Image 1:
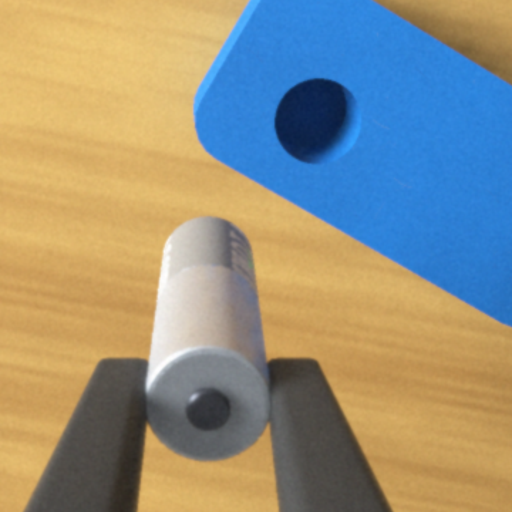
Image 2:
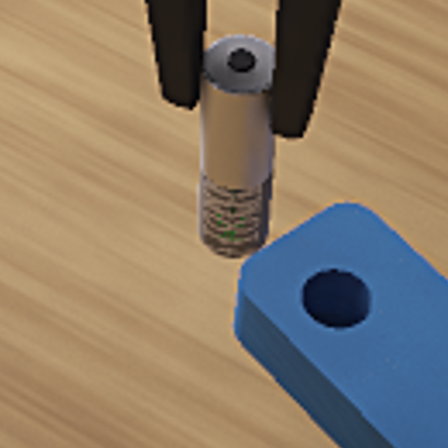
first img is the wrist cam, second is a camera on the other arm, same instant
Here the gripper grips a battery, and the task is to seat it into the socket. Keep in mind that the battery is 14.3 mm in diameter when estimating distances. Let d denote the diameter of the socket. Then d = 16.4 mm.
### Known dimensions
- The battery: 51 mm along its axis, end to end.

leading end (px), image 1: [208, 258]
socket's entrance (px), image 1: [317, 121]
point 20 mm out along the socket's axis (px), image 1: [333, 140]
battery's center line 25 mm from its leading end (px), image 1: [208, 319]
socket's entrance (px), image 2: [336, 298]
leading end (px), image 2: [233, 230]
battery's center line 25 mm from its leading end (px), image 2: [237, 153]
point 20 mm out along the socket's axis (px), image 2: [348, 245]
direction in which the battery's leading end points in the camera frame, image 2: [-0.05, 0.58, 0.81]
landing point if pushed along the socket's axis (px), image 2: [222, 323]
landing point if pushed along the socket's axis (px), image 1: [203, 206]
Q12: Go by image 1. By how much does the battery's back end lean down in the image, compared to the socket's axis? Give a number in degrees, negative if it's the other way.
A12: +2
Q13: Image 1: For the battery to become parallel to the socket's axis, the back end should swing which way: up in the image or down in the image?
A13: up
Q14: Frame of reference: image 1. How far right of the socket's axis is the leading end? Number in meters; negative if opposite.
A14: -0.022
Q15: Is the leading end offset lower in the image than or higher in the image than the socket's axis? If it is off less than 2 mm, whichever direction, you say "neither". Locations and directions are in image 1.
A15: lower
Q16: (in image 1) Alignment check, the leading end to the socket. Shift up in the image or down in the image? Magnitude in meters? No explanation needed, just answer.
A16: 0.016 m up
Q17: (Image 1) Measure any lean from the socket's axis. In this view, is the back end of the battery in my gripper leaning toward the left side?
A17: Yes
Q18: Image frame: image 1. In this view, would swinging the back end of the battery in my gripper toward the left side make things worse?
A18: Yes
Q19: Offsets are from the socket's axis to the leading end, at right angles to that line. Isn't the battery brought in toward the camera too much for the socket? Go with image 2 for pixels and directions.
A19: Yes
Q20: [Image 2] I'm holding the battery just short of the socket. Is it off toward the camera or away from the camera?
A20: It's off toward the camera.
